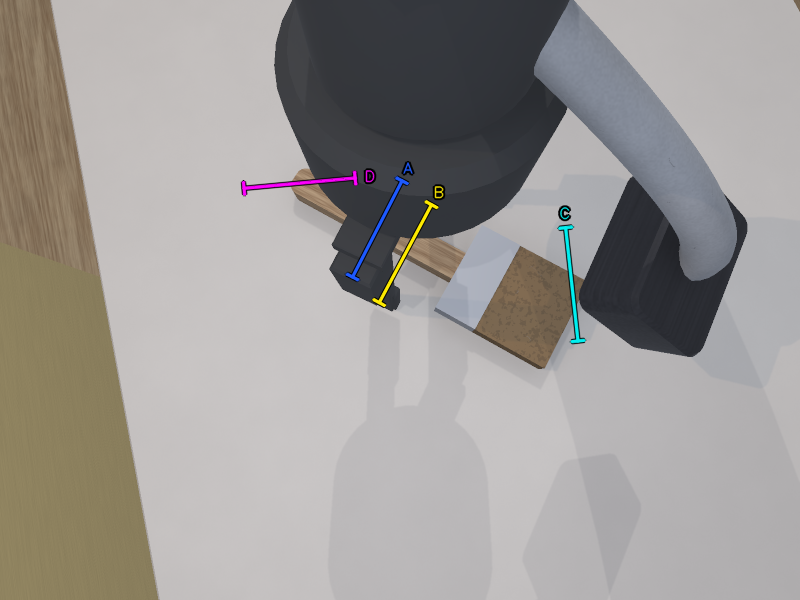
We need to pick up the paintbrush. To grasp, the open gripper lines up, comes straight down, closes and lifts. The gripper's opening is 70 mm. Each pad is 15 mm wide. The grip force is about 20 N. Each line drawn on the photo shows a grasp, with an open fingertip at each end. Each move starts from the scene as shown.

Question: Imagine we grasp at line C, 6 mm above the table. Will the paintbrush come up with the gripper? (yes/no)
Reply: no

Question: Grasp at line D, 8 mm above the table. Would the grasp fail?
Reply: Yes.
